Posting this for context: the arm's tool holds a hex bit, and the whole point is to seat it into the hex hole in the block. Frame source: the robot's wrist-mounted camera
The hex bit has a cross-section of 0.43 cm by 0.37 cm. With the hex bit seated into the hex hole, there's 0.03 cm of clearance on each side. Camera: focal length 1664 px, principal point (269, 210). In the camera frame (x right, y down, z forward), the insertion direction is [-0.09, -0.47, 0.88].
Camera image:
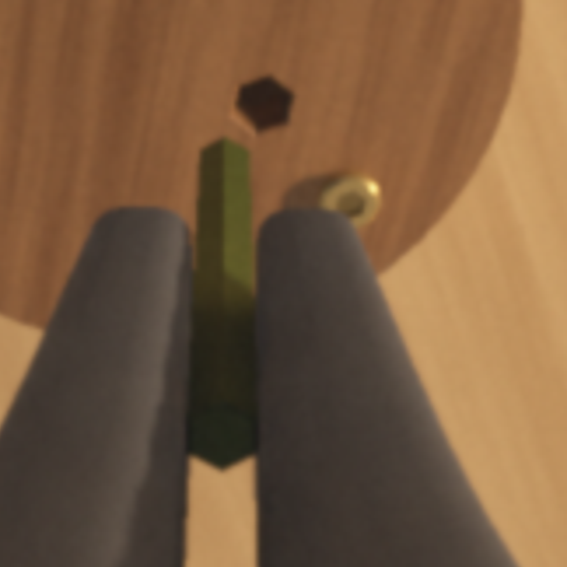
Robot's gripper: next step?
Tilt the hex bit's tail end 3° right and 7° away from the camera, pivoting on its tip. Turn it 11° clockwise, as seen from its tail end. Move the hex bit 3.6 mm right and 0.6 mm away from the camera. Then slide it straight in.

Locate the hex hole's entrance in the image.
(262, 105)

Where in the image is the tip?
(224, 162)

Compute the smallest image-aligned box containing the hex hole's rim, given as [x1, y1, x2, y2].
[232, 77, 291, 132]

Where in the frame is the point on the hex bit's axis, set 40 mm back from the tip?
(222, 429)

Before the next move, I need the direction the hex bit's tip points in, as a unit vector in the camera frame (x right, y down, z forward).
[-0.02, -0.37, 0.93]

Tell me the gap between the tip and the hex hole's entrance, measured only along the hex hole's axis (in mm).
10.1 mm

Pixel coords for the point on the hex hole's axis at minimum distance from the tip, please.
(273, 161)

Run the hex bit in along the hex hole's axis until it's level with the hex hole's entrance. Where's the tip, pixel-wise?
(216, 106)
